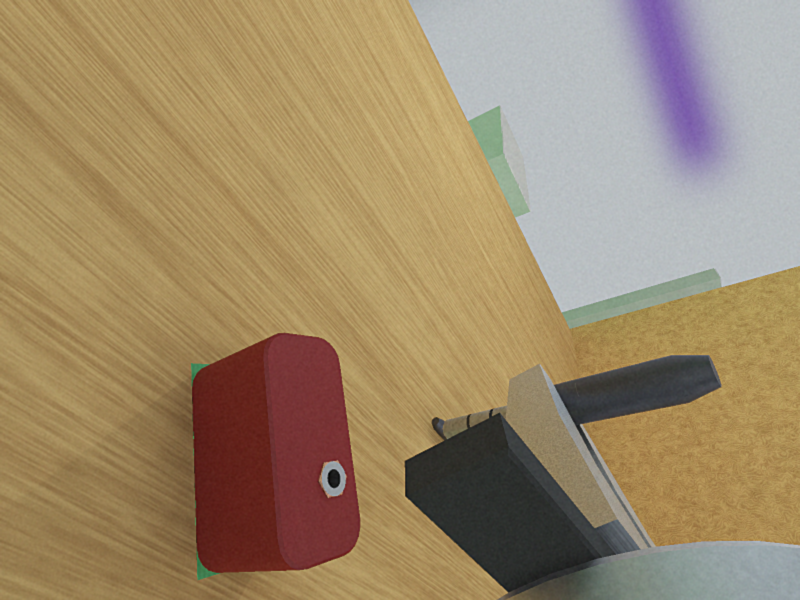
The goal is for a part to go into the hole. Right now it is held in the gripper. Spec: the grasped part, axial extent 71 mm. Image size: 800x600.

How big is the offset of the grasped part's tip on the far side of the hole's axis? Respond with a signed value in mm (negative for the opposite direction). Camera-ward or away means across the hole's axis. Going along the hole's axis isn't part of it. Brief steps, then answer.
Tip at [447, 430], hole at [333, 478]
Gap along the axis ≈ 59.2 mm
Pushed straight in, it lands at [314, 459]
Its miss has a component of 17.1 px nearer to the camera
Scale that way ≈ 2.01 px/mm
Offset = 17.1 / 2.01 = 8.5 mm
=> -8.5
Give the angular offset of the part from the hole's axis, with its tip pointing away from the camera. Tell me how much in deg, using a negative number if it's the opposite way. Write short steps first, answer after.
Tip at [447, 430]
50 mm back along its center line: [615, 393]
If it were straight, that would be at [616, 394]
The difference has a component of 0.5 px nearer to the camera
At about 1.07 px/mm, that's 0.5 / 1.07 = 0.5 mm
Its back end leans asin(0.5 / 50) = 1° that way, so its tip points further from the camera
=> 1
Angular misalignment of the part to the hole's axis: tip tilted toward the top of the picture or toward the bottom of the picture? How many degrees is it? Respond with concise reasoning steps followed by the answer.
Tip at [447, 430]
50 mm back along its center line: [615, 393]
If it were straight, that would be at [616, 394]
The difference has a component of 1.0 px toward the top of the picture
At about 4.31 px/mm, that's 1.0 / 4.31 = 0.2 mm
Its back end leans asin(0.2 / 50) = 0° that way
=> 0°
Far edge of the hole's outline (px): [340, 477]
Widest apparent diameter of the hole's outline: 19 px
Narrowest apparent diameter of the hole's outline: 13 px
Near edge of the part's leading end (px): [443, 431]
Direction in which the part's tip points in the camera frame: [-0.76, 0.33, 0.55]
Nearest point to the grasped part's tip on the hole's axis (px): [467, 454]
